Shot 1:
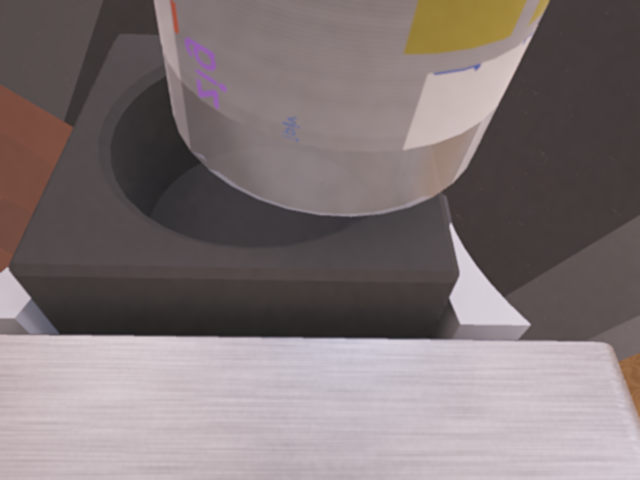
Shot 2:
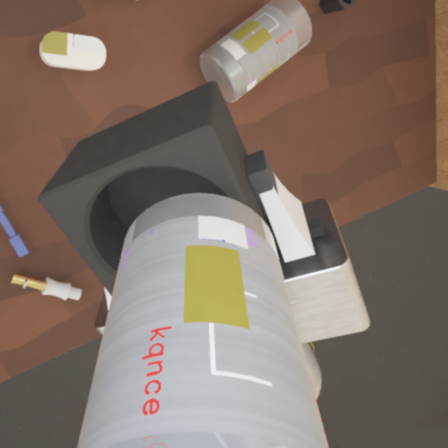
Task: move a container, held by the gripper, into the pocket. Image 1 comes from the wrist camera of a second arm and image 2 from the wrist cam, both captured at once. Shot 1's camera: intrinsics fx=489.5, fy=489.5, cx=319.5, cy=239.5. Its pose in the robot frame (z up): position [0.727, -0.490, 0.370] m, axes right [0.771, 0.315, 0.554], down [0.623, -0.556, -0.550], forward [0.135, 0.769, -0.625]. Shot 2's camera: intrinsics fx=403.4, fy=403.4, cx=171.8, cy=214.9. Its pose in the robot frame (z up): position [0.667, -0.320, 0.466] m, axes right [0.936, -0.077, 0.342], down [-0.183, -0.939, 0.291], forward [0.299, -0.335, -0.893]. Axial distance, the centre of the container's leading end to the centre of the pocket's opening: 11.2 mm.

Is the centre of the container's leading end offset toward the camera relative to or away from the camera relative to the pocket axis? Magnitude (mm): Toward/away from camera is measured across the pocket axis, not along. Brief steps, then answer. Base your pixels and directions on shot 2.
Shot 2: leading end at (198,254), pocket at (162,237)
Shot 1: leading end at (327,106), pocket at (259,126)
Let g be the gap along the axis, d the offset away from shot 2's camera, and s the offset to the right in shot 2
s ≈ 16.5 mm
In shot 2 it looks 3.7 mm out along the axis: 0.62 g + 0.78 d - 0.06 s = 3.7
In shot 1 it looks 3.6 mm out along the axis: 0.78 g - 0.48 d - 0.4 s = 3.6
Solving: g = 11.3 mm, d = -2.9 mm
Final answer: Toward, 2.9 mm
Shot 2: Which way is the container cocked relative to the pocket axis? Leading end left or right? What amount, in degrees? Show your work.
Leading end at (198,254)
50 mm back along its center line: (199,354)
If it were straight, that would be at (188,354)
The difference has a component of 11.3 px right
At about 3.11 px/mm, that's 11.3 / 3.11 = 3.6 mm
Its tail end leans asin(3.6 / 50) = 4° that way, so its leading end points left
Final answer: Left, 4°
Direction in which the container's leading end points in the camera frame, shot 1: [-0.11, 0.59, 0.80]
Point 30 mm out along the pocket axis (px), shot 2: (152,284)
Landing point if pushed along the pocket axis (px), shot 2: (200,238)
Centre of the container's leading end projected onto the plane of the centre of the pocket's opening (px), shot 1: (325,146)
